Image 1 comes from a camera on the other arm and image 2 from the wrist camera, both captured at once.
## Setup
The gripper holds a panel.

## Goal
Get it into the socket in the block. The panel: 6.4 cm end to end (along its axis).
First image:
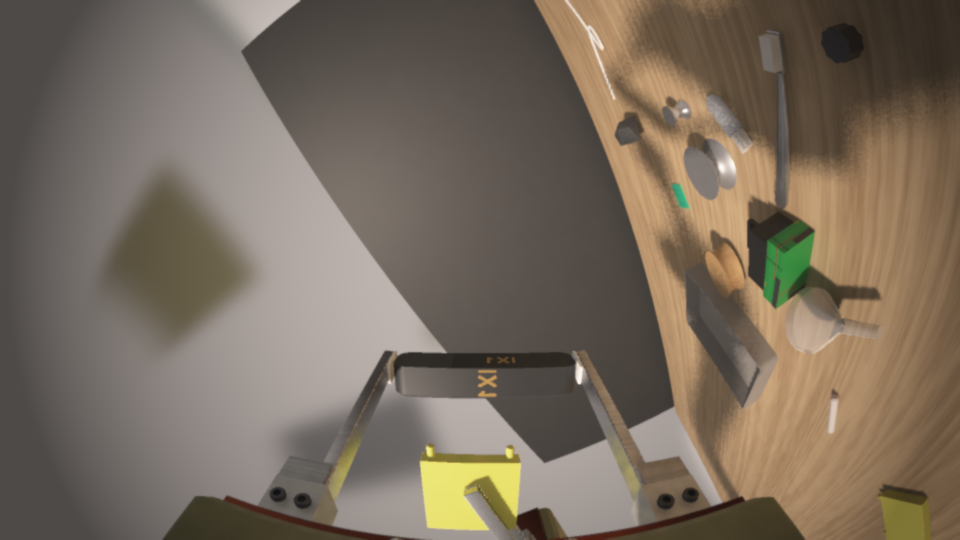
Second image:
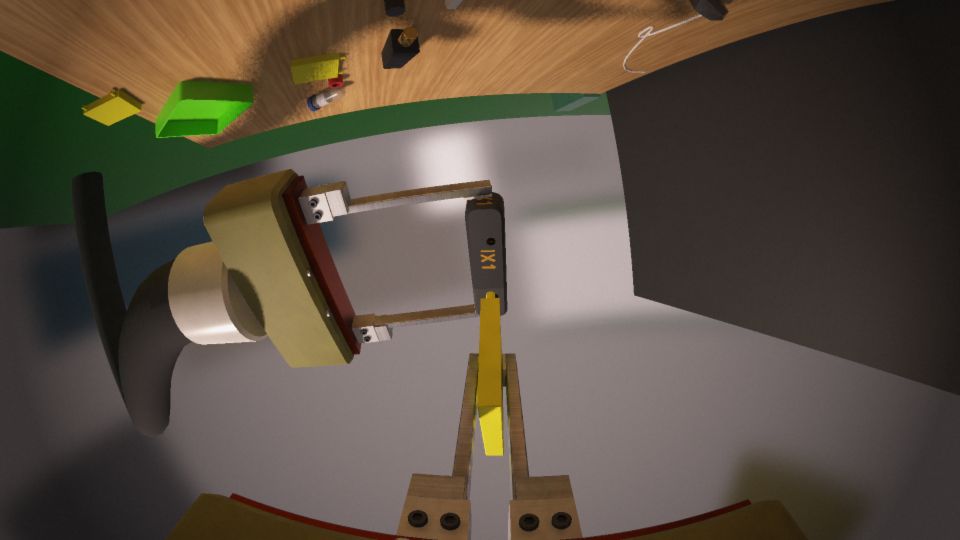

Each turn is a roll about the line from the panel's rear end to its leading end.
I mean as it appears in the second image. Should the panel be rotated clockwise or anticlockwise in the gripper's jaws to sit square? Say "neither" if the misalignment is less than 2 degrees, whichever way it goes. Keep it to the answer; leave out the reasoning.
Clockwise
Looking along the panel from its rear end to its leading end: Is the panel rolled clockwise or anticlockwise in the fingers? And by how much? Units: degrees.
3 degrees anticlockwise
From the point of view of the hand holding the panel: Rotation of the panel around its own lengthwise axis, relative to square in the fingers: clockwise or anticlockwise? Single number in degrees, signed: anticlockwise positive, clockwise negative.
3
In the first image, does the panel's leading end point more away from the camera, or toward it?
Toward
